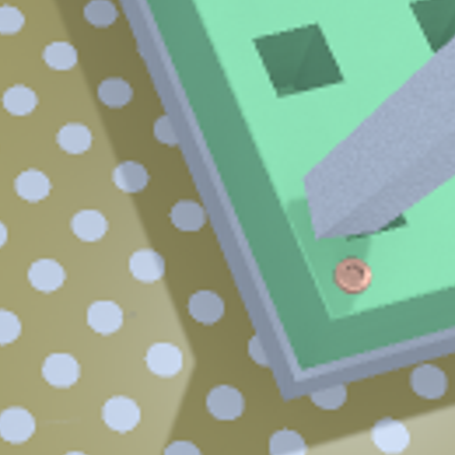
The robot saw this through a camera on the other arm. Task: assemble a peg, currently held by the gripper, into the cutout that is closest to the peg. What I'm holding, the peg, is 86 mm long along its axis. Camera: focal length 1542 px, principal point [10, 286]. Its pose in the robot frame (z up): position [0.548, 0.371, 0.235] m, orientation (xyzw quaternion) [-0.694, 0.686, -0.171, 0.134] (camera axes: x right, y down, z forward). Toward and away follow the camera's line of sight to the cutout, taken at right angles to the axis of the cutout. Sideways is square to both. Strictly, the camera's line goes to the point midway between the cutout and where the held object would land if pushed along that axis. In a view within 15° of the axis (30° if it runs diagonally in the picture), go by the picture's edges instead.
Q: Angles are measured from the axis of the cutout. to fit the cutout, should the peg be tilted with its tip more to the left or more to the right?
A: right
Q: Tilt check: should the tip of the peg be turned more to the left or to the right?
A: right
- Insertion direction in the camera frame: [-0.05, 0.42, 0.91]
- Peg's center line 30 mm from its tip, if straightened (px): [395, 98]
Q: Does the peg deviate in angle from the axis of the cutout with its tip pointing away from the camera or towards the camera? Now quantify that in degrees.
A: Away, 8°
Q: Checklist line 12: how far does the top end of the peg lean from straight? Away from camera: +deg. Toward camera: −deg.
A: -8°
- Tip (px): [339, 204]
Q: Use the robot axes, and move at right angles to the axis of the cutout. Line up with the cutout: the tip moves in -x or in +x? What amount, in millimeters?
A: +x, 1.6 mm
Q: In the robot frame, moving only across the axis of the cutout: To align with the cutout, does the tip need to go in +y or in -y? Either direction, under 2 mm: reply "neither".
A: -y
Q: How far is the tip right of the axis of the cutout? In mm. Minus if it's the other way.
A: -3.3
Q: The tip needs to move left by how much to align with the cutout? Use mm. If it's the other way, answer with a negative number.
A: -3.3
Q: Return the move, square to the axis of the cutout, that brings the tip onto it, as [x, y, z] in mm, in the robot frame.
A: [1.6, -4.7, 0.0]
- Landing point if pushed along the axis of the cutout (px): [335, 212]
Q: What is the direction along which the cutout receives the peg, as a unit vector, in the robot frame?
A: [0.00, 0.00, -1.00]
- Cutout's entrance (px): [364, 204]
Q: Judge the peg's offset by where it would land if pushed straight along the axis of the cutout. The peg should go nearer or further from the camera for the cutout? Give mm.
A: Further, 3.7 mm.
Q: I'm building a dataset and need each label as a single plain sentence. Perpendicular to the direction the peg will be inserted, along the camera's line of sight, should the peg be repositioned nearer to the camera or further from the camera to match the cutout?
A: It should be repositioned further from the camera.
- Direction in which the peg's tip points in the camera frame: [-0.14, 0.23, 0.96]
